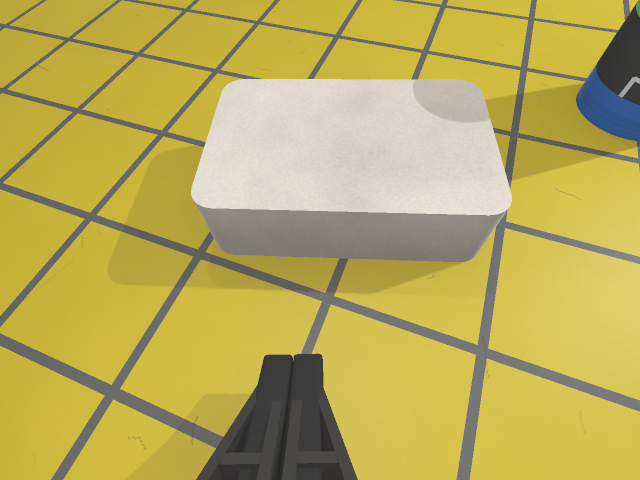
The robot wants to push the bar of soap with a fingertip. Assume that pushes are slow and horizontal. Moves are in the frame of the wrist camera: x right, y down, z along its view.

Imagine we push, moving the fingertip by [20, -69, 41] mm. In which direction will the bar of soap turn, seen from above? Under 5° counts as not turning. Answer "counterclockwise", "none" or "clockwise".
none

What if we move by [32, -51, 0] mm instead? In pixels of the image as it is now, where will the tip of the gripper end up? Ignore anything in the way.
[416, 175]

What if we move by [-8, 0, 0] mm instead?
[263, 369]

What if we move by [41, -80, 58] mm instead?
[401, 131]
